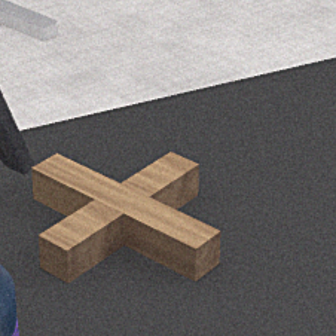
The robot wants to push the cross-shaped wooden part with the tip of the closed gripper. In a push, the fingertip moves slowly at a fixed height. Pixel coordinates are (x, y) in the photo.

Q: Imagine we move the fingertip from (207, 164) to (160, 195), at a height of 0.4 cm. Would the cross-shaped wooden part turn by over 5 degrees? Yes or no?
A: No
